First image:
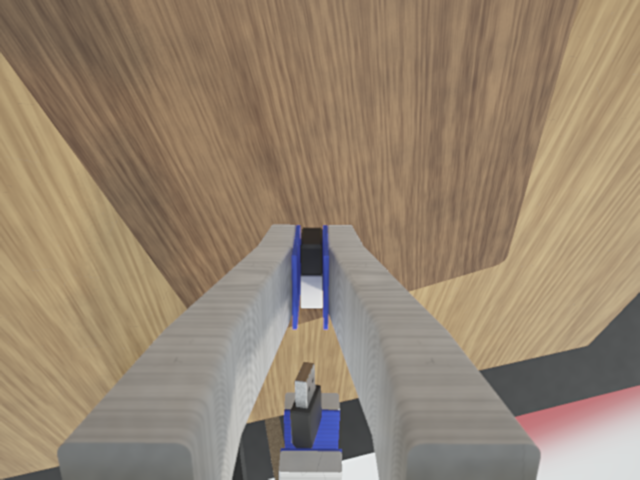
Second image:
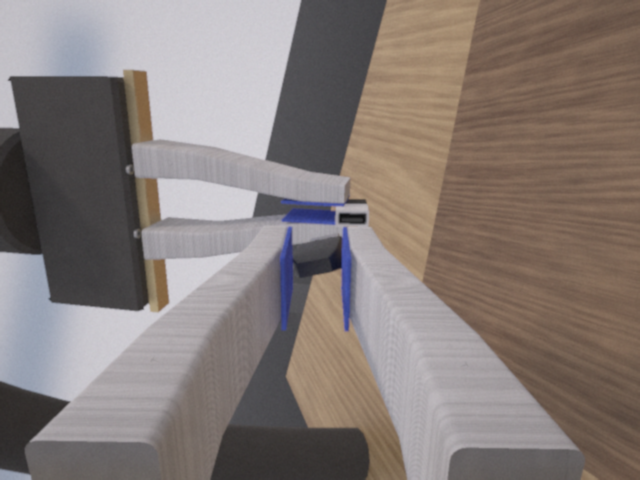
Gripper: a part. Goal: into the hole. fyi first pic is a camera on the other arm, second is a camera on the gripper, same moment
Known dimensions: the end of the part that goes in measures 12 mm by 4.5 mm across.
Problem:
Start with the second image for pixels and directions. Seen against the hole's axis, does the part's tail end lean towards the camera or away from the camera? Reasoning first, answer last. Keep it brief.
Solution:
If it were straight, the part would be seen about 18° from end-on
It's seen about 17° from end-on
Its tail end leans 18 - 17 = 1° towards the camera, so its tip points away from the camera
Answer: towards
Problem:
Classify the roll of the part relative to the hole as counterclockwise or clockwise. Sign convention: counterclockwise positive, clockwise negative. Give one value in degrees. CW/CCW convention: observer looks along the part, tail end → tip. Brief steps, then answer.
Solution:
Across its tip, its midline runs from [311, 243] to [340, 237]
Matched to the hole, that would run from [311, 240] to [340, 241]
So it's rolled about 14° counterclockwise
Answer: 14
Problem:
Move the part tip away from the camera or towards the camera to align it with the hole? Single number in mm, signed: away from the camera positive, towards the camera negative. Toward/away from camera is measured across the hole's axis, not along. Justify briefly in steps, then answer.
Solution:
The second image: tip at [325, 240], hole at [352, 218]
The first image: tip at [304, 371], hole at [312, 295]
Let g be the gap along the axis, d the offset away from the second image's camera, and s the offset to the right in the second image
s ≈ -11.3 mm
In the second image it looks 8.0 mm out along the axis: 0.26 g + 0.96 d + 0.1 s = 8.0
In the first image it looks 28.1 mm out along the axis: 0.83 g - 0.02 d - 0.55 s = 28.1
Solving: g = 26.4 mm, d = 2.4 mm
Answer: -2.4
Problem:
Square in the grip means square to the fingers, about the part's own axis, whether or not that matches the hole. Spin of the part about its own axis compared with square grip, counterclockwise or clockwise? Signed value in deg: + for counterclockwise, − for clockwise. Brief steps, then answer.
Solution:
Across its tip, its midline runs from [311, 243] to [340, 237]
Square in the fingers, that would run from [311, 240] to [340, 241]
So it's rolled about 14° counterclockwise
Answer: 14
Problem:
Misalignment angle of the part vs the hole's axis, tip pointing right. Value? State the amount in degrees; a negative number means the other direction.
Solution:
5
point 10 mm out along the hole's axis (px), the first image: [312, 317]
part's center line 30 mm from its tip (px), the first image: [307, 433]
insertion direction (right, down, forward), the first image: [0.01, -0.89, -0.45]
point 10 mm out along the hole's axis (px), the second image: [352, 224]
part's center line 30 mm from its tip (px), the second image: [315, 264]
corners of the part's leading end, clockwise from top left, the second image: [310, 238], [338, 232], [341, 243], [313, 248]
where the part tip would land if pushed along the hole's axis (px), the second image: [327, 223]
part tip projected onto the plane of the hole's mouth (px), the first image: [304, 314]
